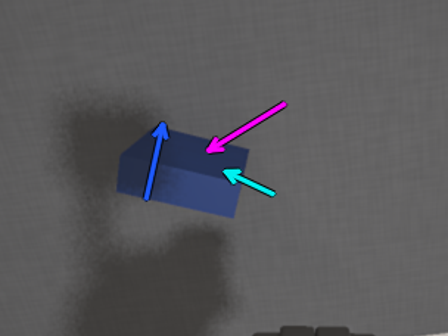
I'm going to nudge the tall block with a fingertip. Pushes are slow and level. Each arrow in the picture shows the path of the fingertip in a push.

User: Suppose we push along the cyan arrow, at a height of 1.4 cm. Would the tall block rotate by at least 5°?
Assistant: No
